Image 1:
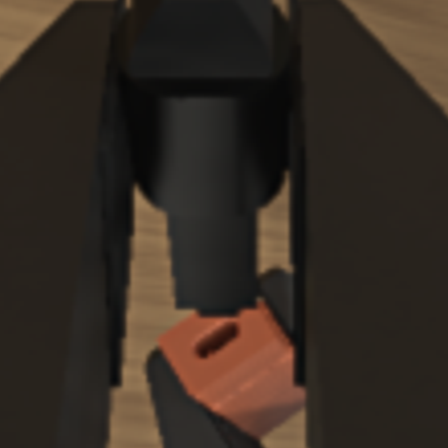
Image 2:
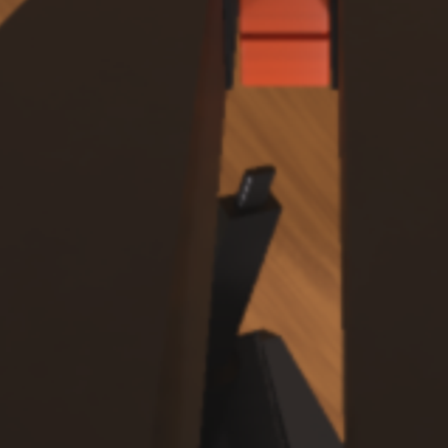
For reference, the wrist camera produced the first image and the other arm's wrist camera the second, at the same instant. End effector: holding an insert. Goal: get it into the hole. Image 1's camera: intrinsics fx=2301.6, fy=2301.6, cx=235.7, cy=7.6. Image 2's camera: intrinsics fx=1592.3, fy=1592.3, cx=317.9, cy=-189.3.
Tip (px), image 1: x=218, y=310
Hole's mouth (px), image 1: x=215, y=338
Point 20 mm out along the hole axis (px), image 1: x=149, y=286
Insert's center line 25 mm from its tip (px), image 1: x=211, y=188
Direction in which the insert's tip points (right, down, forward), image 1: [0.01, 0.47, 0.88]
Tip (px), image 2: x=260, y=170
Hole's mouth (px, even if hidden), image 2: x=285, y=65
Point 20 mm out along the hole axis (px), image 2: x=287, y=210
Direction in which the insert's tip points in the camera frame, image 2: [0.27, -0.85, -0.46]
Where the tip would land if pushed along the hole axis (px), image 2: x=258, y=79
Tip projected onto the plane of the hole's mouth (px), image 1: x=254, y=341
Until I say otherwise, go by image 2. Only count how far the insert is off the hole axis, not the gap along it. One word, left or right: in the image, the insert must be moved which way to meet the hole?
right
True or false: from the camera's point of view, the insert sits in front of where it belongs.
True
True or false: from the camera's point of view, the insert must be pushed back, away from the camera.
True
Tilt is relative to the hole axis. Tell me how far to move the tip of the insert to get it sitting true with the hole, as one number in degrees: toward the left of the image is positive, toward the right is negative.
15.7°
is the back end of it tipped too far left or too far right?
left
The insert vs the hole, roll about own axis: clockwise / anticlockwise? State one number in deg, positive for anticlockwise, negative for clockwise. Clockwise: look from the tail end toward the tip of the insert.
-30.8
